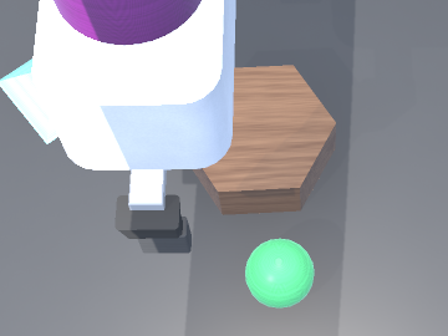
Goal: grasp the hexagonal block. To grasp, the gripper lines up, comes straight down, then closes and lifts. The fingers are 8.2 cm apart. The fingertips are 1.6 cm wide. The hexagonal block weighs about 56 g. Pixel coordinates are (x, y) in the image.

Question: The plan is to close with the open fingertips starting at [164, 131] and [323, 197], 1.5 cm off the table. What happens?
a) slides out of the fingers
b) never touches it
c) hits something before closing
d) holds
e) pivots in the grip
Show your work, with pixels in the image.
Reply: Way in: clear.
The fingers overlap it by 1.2 cm from their tips.
Width at the pads: 6.3 cm
Once gripped, the pads press on it head-on.
Weight: about 56 g
Center of mass: [258, 139], 1.5 cm horizontally from the middle of where it's gripped
The pads can hold that.
Answer: d
